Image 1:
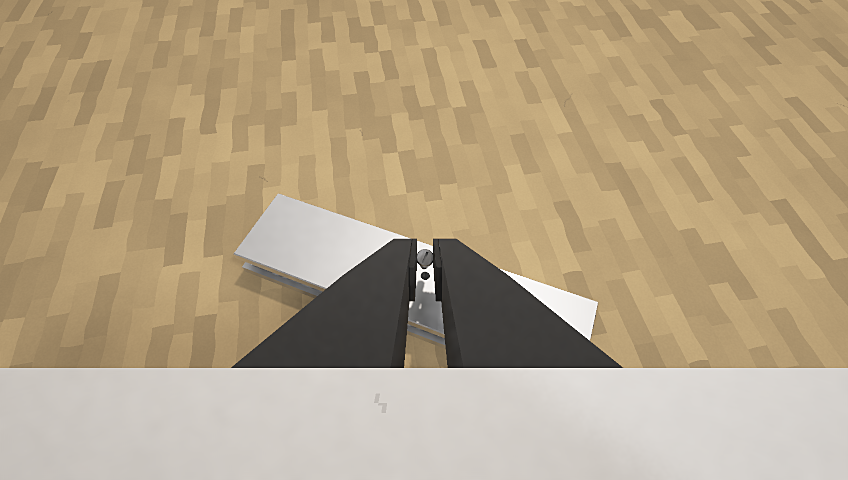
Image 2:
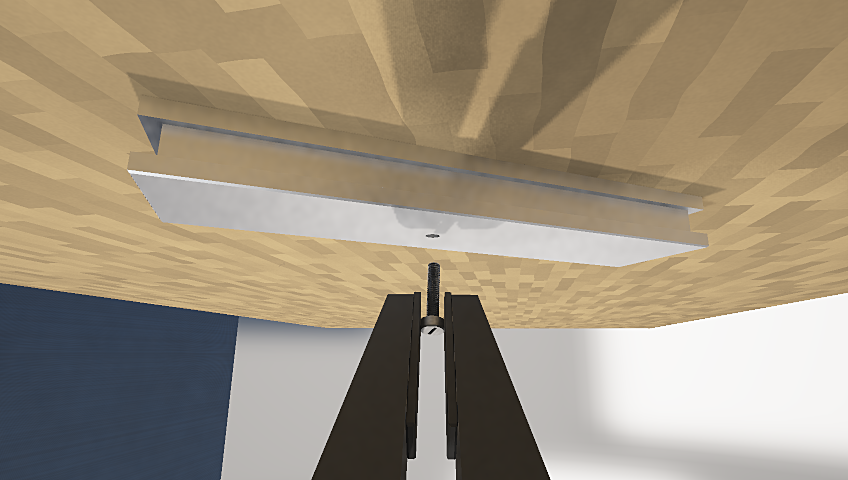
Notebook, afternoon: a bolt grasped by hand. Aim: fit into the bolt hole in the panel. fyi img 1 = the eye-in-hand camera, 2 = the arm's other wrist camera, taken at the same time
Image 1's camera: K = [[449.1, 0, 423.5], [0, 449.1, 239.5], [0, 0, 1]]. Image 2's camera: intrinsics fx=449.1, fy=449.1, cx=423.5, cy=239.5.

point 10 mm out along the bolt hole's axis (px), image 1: (425, 262)
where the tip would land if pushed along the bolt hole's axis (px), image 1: (424, 275)
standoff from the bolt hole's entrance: 7 mm
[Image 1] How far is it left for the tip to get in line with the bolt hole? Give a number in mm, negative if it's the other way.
0
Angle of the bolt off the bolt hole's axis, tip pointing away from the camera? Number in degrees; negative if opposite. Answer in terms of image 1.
21
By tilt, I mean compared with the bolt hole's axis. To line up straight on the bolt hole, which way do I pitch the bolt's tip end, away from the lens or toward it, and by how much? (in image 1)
Toward the lens, 21°
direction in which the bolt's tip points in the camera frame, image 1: [-0.02, 0.20, 0.98]
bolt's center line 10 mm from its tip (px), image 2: (433, 301)
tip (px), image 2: (434, 265)
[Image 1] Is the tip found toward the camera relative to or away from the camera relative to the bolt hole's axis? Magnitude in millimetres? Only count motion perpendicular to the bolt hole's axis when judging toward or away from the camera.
0 mm
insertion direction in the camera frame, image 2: [0.01, -0.97, 0.24]
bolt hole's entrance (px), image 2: (432, 236)
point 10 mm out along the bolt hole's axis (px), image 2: (432, 275)
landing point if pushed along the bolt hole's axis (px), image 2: (434, 236)
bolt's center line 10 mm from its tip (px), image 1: (424, 261)
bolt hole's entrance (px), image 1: (425, 275)
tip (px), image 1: (424, 265)
